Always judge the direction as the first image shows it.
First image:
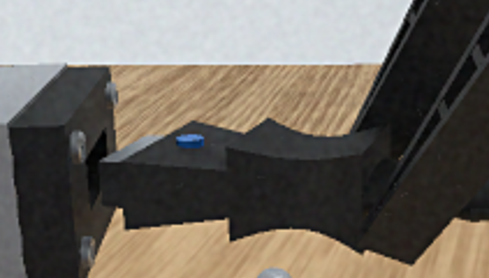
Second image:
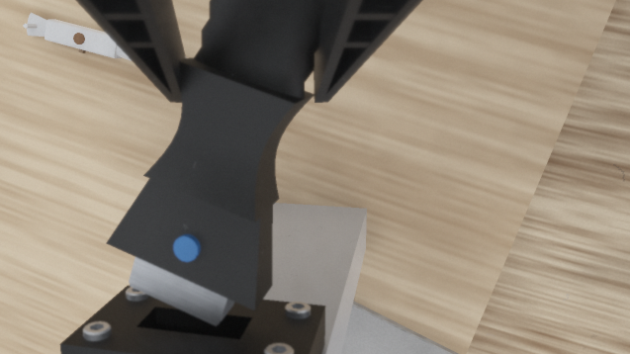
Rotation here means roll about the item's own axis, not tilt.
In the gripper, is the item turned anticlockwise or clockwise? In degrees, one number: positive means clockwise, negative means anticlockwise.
18
